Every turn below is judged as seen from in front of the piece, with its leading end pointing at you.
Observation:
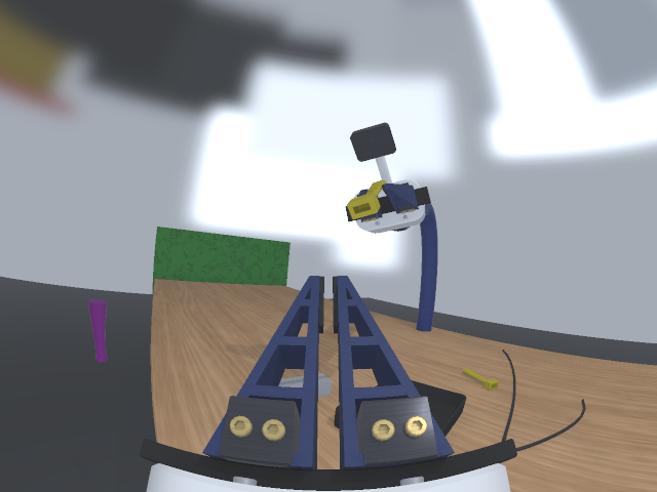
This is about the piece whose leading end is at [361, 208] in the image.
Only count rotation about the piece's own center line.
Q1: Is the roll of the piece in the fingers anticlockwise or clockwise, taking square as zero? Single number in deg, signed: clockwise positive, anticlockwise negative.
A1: -5
